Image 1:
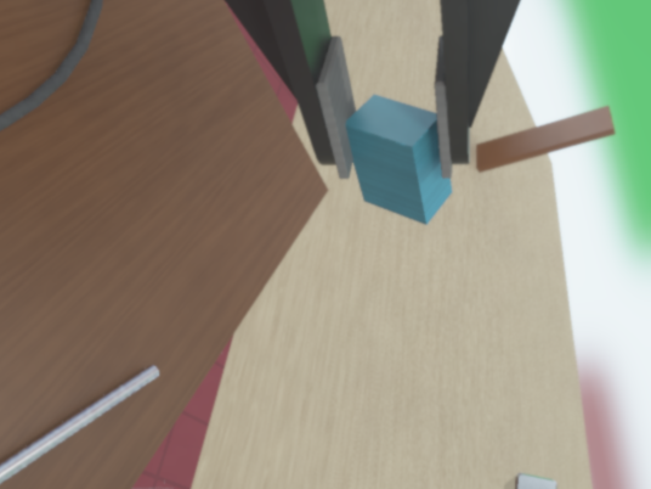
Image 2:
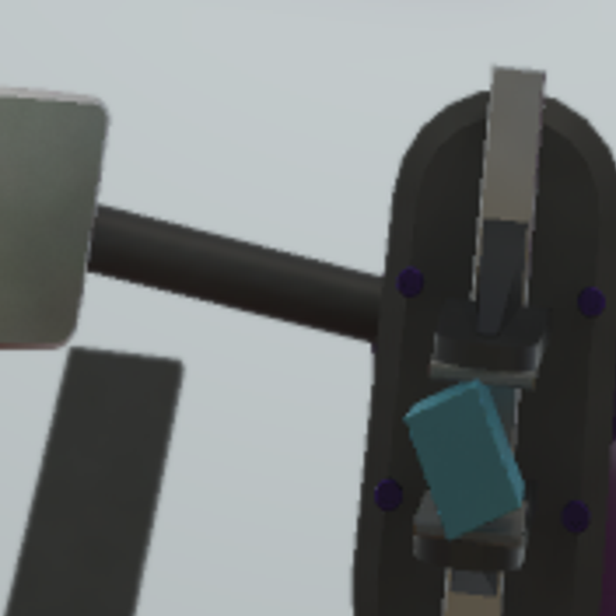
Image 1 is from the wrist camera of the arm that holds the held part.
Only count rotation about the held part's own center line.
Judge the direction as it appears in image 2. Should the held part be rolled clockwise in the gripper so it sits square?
Yes
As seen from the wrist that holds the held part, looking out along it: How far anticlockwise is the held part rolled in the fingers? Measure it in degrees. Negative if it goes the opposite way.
-28
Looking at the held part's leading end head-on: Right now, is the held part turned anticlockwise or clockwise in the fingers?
Anticlockwise
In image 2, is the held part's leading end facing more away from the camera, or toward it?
Toward
